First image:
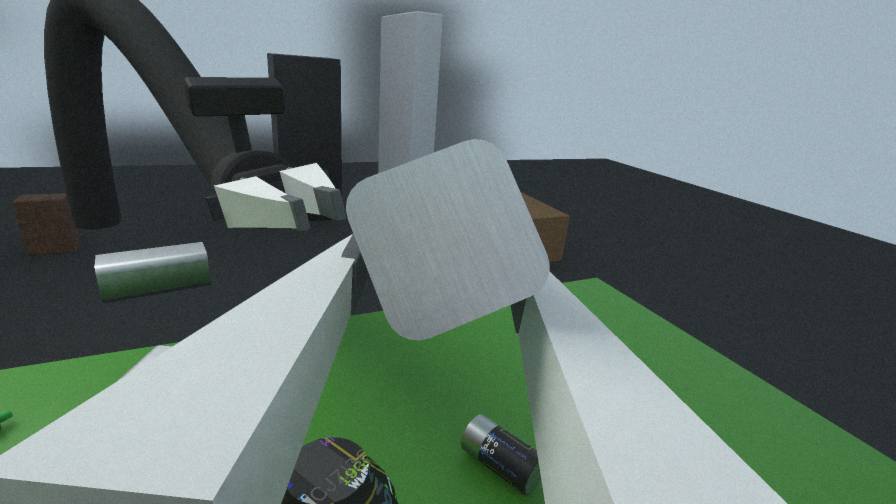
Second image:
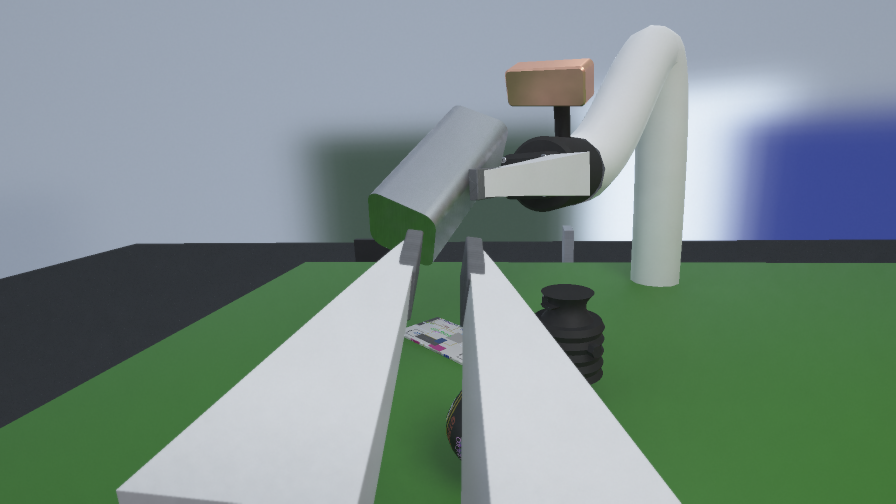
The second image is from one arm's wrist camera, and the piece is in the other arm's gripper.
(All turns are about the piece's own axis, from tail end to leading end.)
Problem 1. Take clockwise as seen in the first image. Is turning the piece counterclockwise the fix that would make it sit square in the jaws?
No

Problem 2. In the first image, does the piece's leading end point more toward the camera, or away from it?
Away
